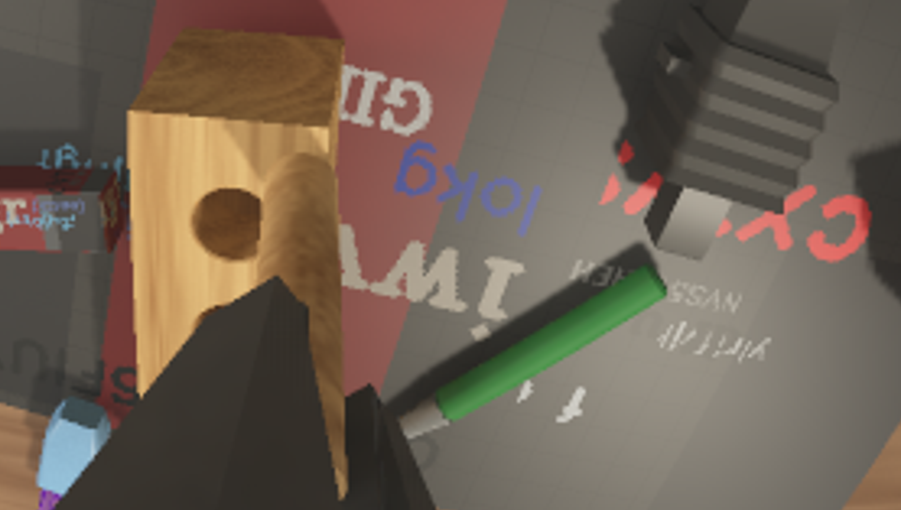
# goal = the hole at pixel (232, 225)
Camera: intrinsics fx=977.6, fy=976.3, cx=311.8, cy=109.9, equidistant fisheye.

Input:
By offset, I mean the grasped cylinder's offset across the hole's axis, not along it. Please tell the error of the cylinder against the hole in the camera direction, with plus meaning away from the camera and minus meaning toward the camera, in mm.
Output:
-12 mm

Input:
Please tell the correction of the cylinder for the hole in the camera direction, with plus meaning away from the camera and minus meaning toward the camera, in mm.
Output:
+12 mm

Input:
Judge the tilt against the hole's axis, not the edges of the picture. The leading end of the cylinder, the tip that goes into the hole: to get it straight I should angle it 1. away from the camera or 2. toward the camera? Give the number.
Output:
1

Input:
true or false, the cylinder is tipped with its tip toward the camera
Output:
true

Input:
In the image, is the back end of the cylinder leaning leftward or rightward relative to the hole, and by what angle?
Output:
Rightward, 6.2°

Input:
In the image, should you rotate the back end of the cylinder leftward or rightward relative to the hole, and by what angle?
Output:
Leftward, 6.2°

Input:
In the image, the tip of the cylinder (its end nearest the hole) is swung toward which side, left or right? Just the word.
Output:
left

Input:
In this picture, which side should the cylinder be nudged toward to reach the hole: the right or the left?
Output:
It should be nudged toward the left.

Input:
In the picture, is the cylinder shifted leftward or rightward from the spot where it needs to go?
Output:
It's shifted rightward.

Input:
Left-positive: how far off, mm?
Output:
-9 mm
